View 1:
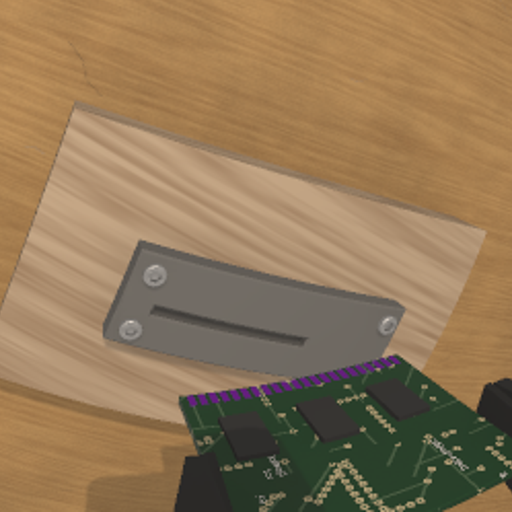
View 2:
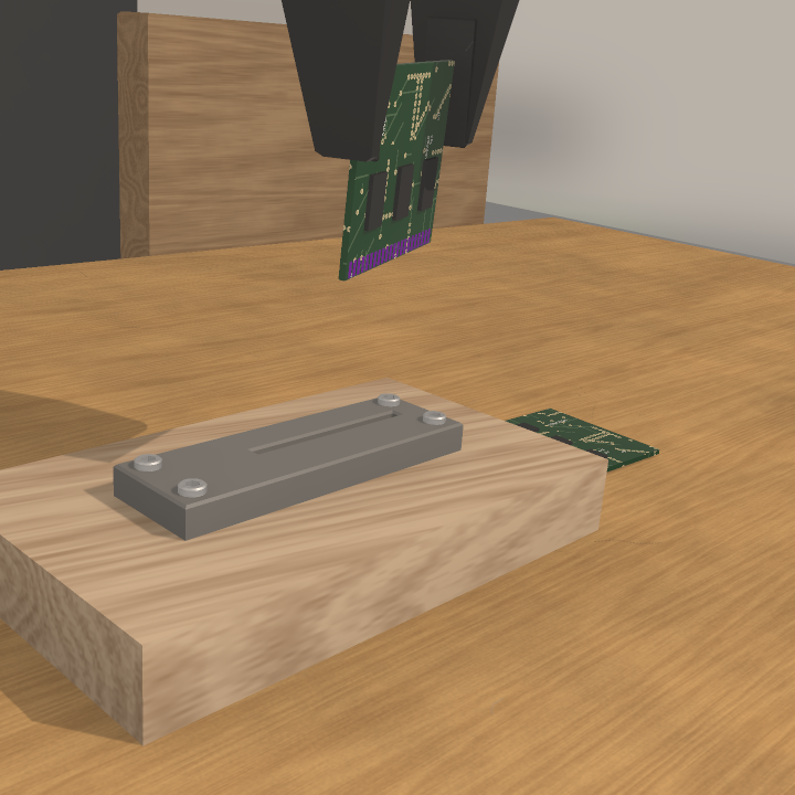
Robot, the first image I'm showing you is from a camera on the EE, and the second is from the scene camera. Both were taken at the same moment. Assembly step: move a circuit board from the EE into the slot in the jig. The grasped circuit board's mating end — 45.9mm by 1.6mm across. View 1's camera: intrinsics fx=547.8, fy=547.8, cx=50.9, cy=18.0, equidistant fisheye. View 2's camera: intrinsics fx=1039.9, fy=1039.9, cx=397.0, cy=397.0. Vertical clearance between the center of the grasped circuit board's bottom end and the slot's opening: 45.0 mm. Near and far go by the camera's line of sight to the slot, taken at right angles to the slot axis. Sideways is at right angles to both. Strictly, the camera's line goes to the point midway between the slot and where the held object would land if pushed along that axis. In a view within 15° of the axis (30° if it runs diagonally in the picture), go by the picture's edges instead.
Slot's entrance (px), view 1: (233, 329)
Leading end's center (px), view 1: (295, 381)
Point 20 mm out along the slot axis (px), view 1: (253, 368)
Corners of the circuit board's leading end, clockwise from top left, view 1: (180, 395), (394, 354), (393, 360), (180, 402)
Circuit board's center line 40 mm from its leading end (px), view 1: (401, 505)
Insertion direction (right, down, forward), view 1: [0.06, 0.05, 1.00]
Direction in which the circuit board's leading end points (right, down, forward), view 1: [0.01, 0.12, 0.99]
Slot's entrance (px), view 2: (330, 430)
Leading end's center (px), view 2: (388, 260)
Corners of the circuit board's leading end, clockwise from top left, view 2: (339, 279), (424, 241), (430, 243), (345, 281)
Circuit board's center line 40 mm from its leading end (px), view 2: (409, 81)
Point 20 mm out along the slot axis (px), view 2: (334, 353)
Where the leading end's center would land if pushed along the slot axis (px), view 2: (375, 441)
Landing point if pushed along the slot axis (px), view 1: (237, 288)
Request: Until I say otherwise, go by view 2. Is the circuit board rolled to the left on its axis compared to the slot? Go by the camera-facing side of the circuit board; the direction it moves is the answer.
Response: No
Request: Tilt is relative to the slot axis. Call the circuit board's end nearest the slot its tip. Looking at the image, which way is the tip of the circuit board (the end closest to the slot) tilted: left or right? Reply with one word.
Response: left
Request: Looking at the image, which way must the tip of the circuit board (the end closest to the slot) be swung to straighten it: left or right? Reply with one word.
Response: right
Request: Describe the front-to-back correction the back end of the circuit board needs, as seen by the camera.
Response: Leaning away from the camera
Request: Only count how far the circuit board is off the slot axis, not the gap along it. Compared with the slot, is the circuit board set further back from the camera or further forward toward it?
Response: Further forward
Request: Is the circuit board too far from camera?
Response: No
